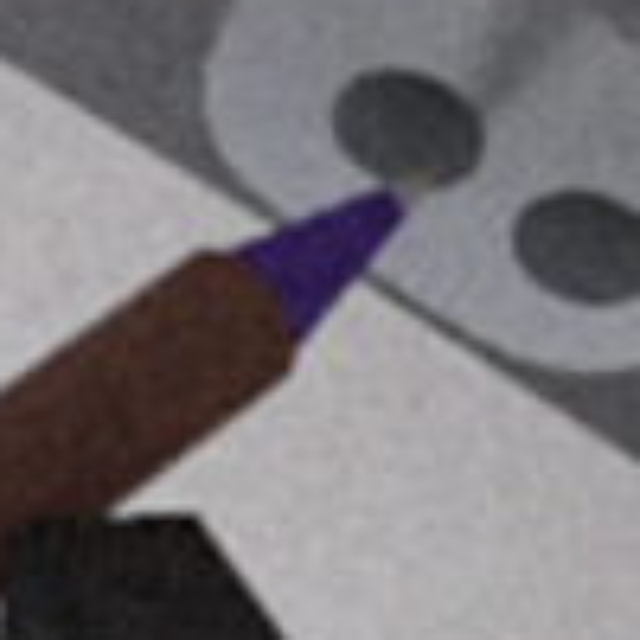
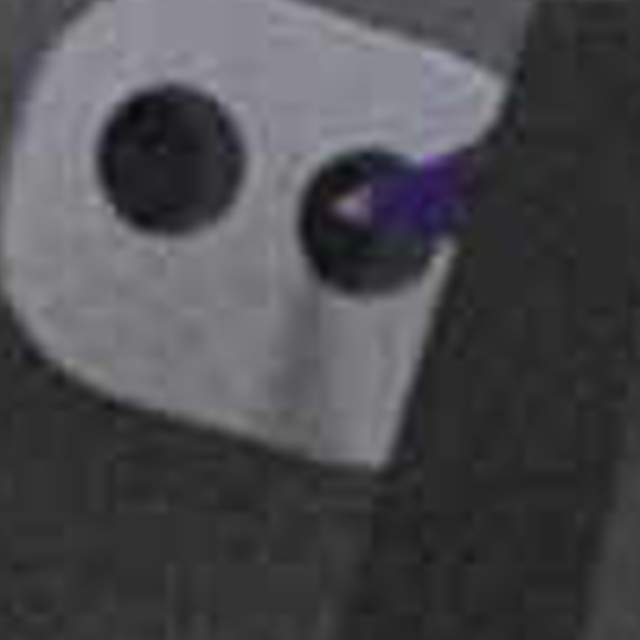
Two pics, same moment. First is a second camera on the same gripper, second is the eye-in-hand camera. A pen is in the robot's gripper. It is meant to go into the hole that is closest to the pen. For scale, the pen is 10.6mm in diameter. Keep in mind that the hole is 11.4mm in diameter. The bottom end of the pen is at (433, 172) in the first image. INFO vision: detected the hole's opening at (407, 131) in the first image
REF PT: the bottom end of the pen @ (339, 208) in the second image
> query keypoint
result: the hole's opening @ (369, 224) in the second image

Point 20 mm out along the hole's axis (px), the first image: (341, 330)
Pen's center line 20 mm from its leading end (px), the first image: (241, 314)
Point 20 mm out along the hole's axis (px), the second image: (427, 228)
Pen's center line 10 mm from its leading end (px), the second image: (425, 199)
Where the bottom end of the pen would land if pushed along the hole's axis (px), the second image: (335, 208)
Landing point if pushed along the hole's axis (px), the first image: (438, 155)
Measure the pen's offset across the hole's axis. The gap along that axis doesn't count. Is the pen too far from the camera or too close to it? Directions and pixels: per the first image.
Too far from the camera, by 1.3 mm.
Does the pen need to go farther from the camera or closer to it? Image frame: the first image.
Closer to the camera, by 1.3 mm.
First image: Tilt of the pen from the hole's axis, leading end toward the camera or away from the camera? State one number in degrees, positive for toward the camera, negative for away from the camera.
3
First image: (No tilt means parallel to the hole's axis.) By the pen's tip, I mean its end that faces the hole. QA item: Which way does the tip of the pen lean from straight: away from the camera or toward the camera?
The tip leans 3° toward the camera.
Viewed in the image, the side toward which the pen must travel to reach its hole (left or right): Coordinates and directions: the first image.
Left
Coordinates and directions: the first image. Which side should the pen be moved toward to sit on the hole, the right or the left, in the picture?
left
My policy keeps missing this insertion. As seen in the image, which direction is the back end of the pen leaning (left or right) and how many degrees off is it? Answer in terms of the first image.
Left, 28 degrees
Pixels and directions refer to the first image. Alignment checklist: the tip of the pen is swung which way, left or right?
right
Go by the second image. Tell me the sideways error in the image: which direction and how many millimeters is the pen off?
Left, 2.7 mm
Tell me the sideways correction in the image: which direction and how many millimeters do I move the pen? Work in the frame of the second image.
Right, 2.7 mm
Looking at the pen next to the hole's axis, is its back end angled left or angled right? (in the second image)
Right
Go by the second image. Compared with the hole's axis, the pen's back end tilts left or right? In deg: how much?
28 degrees right
